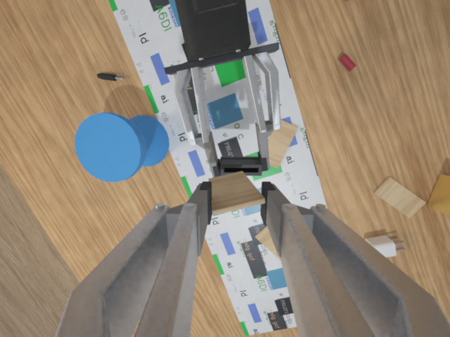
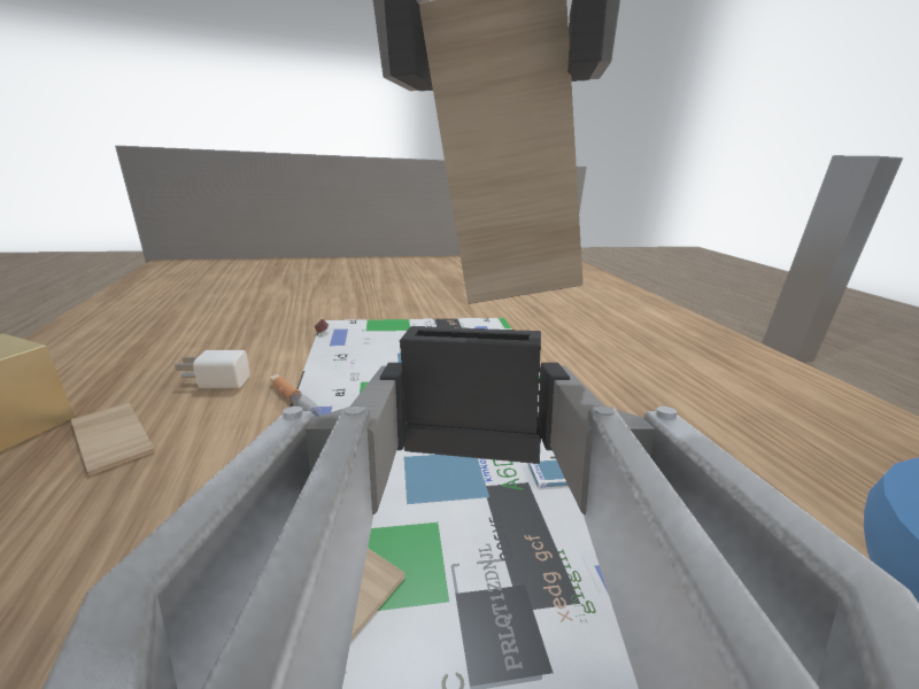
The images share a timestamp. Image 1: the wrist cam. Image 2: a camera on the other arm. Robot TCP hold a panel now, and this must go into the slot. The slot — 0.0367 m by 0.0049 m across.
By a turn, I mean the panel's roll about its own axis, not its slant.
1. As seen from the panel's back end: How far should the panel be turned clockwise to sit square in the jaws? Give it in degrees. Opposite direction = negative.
11

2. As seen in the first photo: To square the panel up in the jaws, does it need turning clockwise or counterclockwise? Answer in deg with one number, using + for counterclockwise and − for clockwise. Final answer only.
-11

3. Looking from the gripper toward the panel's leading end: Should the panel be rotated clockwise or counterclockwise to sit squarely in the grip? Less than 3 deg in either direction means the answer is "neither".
Clockwise
